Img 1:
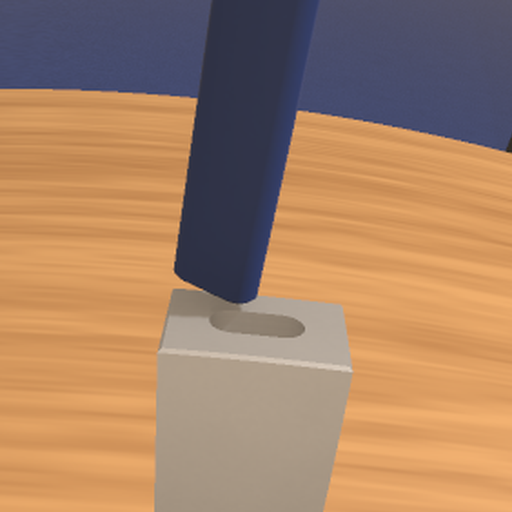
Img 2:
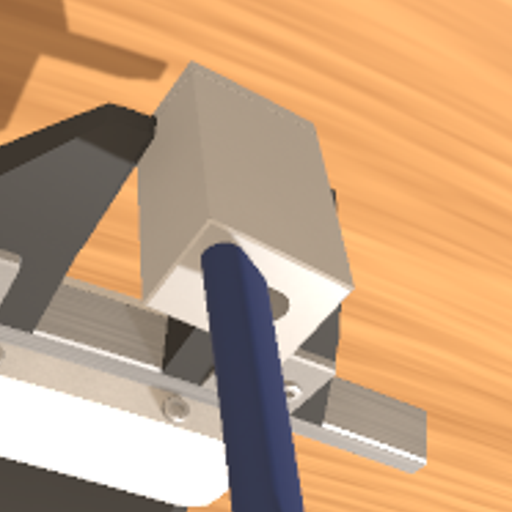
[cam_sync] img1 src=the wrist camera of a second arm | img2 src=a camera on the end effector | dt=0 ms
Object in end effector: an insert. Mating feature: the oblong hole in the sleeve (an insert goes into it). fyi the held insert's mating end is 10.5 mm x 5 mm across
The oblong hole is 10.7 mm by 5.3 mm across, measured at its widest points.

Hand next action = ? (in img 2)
Swing the insert's rear end 8° toward the viewer, pivoting on its tip. Turn it 29° anticlockwise, as seen from its rear end. Shift the insert 1.3 mm to the right and 6.5 mm away from the viewer. Then slide it straight in.

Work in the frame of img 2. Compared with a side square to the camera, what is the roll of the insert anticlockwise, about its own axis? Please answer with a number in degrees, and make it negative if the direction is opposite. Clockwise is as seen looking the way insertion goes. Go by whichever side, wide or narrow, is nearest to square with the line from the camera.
22
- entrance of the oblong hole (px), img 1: [257, 323]
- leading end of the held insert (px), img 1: [214, 283]
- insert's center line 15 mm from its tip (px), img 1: [235, 166]
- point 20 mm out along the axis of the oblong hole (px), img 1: [273, 152]
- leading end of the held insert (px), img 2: [233, 269]
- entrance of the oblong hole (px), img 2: [248, 297]
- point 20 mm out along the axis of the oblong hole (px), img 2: [264, 415]
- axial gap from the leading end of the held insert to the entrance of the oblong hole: 2.4 mm
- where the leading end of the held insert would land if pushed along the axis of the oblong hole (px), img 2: [232, 256]
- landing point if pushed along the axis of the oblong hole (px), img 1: [213, 302]

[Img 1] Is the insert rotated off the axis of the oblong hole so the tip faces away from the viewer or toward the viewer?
away

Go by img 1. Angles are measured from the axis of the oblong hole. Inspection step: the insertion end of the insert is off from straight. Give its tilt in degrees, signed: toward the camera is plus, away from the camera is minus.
-5°
